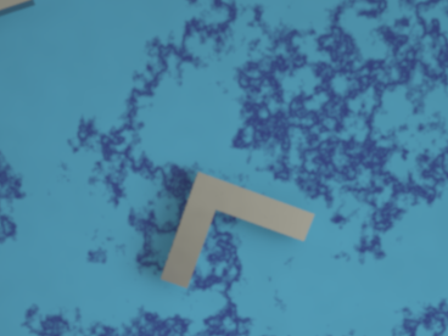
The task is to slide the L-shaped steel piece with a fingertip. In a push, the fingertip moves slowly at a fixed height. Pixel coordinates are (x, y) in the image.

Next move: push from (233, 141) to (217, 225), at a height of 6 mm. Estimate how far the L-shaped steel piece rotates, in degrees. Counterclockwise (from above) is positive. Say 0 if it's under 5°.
23
